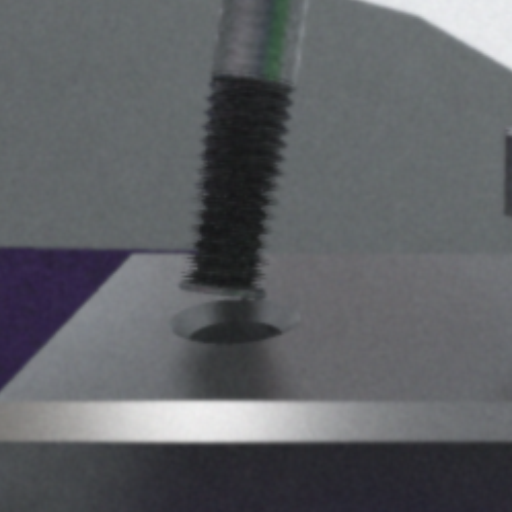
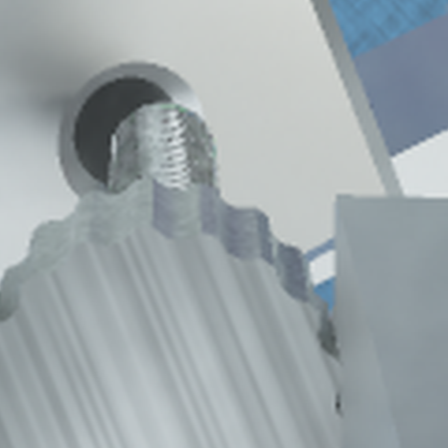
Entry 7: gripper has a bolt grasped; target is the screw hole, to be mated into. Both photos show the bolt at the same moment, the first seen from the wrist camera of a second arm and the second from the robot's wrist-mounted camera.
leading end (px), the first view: (221,293)
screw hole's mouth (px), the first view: (235,319)
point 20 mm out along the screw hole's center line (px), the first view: (232,94)
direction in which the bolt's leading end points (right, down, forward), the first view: [-0.12, 0.97, -0.19]
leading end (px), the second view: (163,154)
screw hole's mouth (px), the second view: (132,138)
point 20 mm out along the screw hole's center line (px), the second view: (220,240)
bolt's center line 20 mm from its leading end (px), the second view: (161,265)
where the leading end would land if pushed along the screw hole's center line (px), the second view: (152,141)
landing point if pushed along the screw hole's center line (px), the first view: (222,324)

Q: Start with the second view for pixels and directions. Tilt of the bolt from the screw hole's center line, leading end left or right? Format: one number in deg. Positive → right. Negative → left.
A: 18

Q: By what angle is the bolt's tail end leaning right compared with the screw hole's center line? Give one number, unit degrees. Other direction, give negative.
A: -18
